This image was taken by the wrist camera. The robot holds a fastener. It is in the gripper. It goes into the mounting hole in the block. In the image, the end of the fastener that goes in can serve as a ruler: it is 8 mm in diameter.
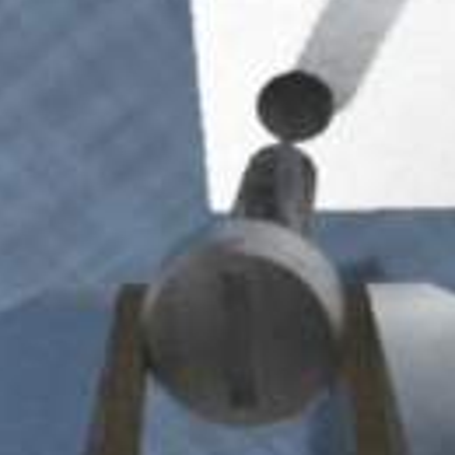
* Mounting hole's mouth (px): [294, 107]
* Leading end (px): [280, 177]
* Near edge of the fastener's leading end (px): [285, 141]
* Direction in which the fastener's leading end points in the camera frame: [0.21, -0.21, 0.95]
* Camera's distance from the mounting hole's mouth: 15.4 cm
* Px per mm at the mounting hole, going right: 9.2
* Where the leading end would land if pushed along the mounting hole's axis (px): [286, 130]
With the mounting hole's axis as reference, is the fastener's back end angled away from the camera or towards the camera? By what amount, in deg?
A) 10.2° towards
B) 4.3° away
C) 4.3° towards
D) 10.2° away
A
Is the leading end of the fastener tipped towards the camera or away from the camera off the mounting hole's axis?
Away
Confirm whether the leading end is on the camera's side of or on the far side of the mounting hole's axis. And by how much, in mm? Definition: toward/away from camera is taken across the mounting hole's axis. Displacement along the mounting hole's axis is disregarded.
Far side, 2.9 mm
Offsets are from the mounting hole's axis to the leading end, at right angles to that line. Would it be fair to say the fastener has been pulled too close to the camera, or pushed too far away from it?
pushed
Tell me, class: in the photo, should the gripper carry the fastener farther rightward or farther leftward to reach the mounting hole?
It should carry it farther rightward.
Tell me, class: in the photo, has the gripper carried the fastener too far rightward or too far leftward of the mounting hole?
It has carried it too far leftward.
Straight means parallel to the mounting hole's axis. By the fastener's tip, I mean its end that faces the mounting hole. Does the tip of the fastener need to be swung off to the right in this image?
No.
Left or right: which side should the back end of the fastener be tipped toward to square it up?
Right
